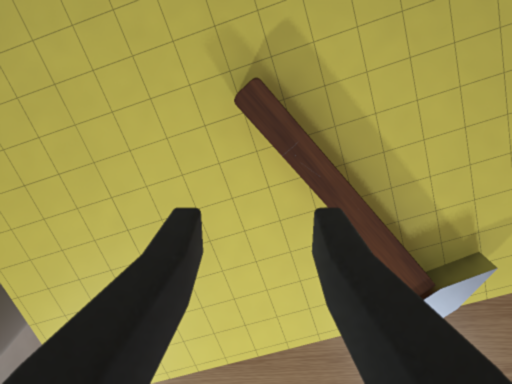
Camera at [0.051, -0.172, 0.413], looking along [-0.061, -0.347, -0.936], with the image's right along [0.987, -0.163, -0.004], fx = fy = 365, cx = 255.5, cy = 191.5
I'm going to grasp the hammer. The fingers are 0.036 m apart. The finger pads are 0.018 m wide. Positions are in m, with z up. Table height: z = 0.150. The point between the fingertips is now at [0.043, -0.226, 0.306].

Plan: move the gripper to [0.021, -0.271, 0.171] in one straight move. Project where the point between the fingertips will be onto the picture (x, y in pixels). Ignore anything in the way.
[237, 206]

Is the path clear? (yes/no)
yes
